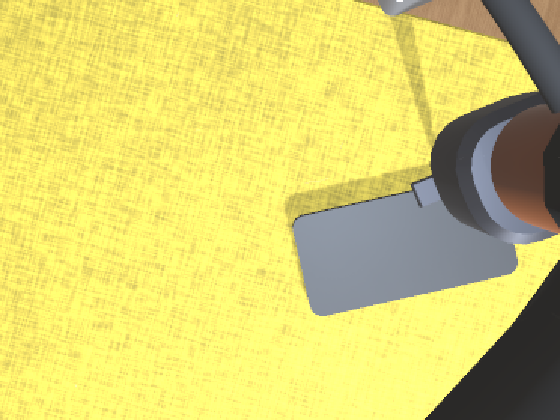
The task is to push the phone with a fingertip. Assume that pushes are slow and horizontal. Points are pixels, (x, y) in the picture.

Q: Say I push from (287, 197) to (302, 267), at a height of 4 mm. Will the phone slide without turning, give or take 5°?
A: No
